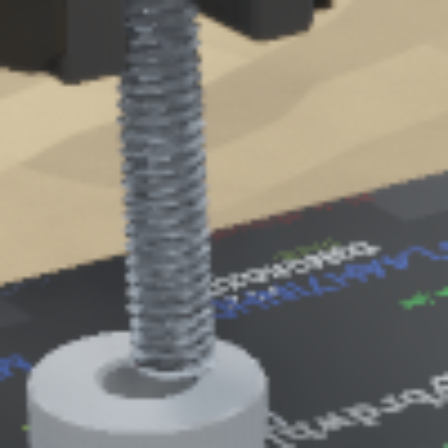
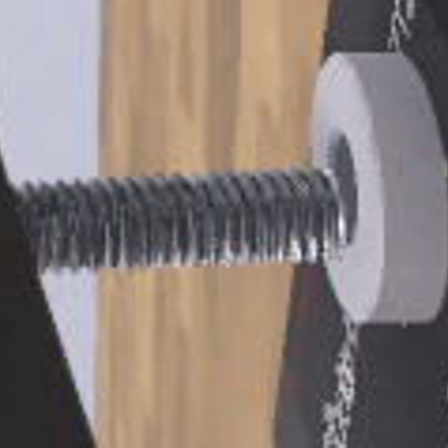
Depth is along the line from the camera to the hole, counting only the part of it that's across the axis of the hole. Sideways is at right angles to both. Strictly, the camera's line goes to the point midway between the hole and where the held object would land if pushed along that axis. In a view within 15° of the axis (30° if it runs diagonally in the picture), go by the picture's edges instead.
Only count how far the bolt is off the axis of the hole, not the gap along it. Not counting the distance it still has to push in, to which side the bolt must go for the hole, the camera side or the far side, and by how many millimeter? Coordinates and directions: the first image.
To the camera side, 1.7 mm.

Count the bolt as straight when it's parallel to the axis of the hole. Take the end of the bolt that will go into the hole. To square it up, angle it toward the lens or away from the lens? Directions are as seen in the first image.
Away from the lens

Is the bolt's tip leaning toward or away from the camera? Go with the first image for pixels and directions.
It's leaning toward the camera.

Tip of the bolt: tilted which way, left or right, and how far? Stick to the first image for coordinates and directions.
2° to the right

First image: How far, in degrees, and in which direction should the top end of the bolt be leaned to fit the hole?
2° to the right

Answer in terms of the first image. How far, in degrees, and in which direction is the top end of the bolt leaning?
2° to the left

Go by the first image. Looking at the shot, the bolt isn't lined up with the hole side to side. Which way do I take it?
Left

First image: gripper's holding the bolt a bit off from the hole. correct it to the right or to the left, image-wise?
to the left
